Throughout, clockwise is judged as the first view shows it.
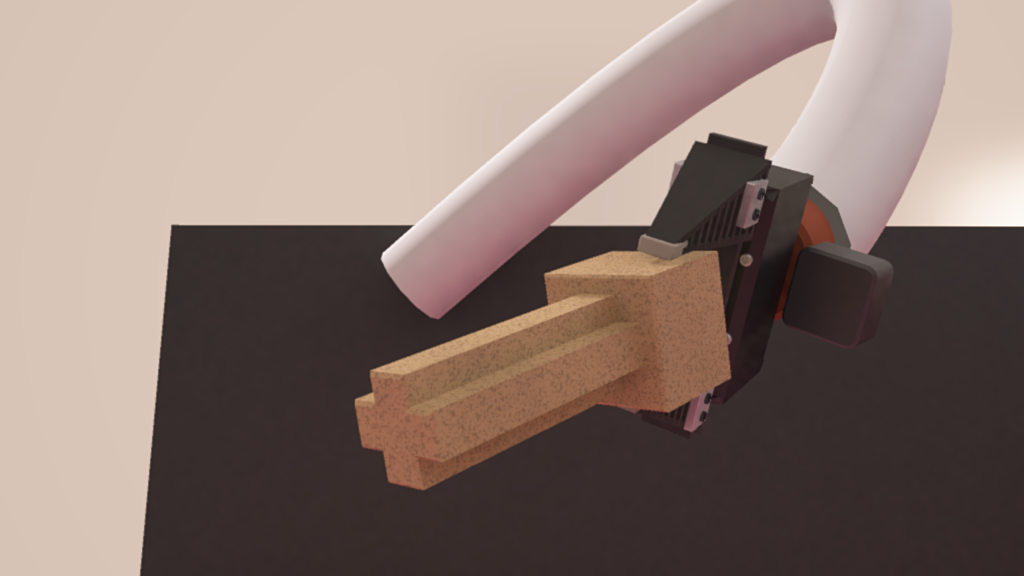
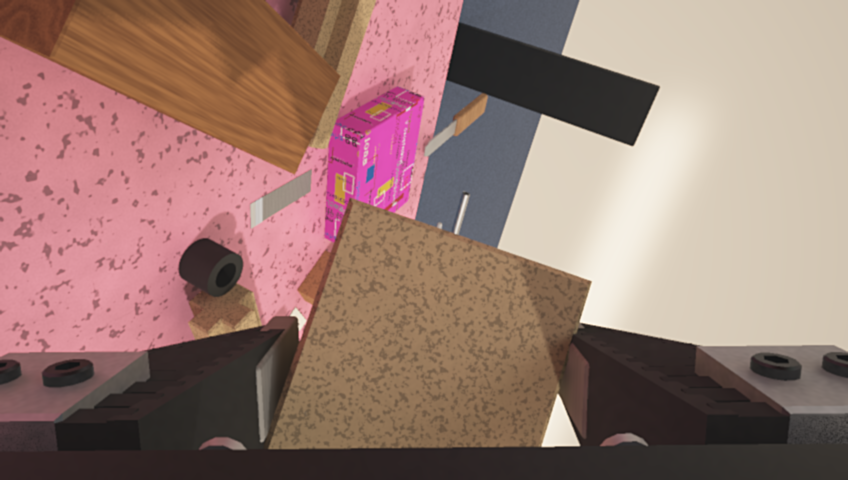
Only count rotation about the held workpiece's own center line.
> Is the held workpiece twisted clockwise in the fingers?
no
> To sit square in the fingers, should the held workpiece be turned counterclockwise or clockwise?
clockwise
